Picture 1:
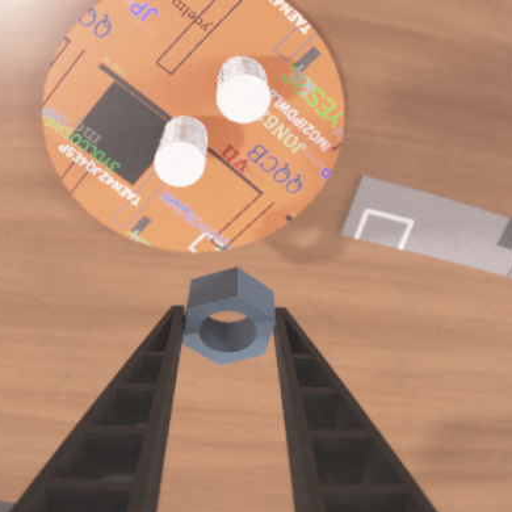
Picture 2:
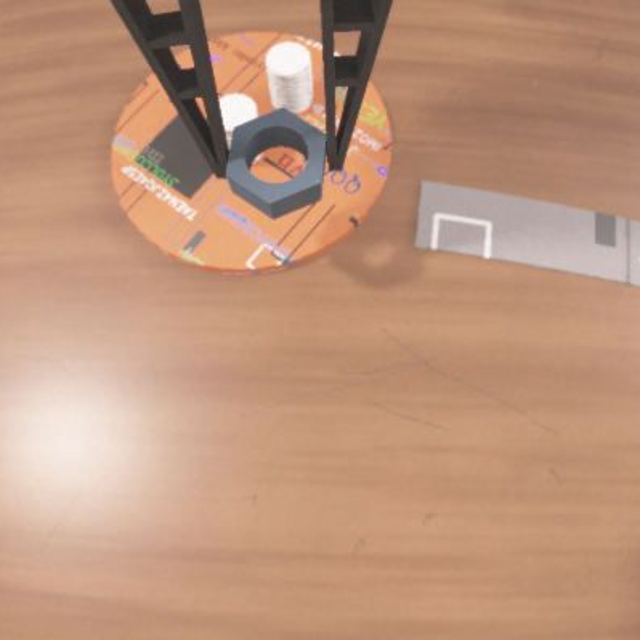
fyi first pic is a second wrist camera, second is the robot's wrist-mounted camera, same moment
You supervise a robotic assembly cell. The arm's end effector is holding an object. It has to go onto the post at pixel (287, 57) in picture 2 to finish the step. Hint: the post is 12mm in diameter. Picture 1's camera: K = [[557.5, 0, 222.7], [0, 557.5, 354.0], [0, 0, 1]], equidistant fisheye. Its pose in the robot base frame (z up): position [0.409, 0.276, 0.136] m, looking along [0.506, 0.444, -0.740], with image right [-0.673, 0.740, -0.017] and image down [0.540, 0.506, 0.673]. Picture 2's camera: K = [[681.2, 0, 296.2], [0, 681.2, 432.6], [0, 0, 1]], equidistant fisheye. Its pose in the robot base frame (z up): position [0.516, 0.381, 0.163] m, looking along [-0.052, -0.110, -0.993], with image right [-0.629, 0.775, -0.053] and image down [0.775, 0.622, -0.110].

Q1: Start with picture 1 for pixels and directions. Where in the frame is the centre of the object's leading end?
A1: (228, 302)
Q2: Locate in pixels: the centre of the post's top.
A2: (243, 99)
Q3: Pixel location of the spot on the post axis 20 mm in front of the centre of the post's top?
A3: (245, 128)
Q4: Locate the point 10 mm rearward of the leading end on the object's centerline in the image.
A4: (227, 332)
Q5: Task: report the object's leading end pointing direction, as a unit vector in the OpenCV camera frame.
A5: [0.01, -0.73, 0.68]
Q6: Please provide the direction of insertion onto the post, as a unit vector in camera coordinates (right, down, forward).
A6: [0.02, -0.67, 0.74]
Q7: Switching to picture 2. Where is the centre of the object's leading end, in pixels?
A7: (279, 173)
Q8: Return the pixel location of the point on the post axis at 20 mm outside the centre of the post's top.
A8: (282, 9)
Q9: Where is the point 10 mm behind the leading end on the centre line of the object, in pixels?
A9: (276, 154)
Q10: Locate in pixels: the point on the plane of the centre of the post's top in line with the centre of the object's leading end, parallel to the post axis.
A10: (284, 204)
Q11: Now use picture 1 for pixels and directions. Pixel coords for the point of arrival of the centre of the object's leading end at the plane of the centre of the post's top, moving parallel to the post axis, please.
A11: (228, 265)
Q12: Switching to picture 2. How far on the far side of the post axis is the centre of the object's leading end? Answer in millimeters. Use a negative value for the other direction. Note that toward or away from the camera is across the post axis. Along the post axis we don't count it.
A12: -44.0
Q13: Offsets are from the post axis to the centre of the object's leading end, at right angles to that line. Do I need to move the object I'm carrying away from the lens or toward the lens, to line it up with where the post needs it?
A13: I need to move it away from the lens.
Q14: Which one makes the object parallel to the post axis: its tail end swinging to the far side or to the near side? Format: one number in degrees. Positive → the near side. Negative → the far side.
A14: -5
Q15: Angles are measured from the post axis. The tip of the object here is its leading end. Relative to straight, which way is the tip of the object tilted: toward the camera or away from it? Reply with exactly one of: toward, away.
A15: away
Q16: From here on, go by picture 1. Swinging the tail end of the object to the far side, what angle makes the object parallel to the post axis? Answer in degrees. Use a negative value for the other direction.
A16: -5
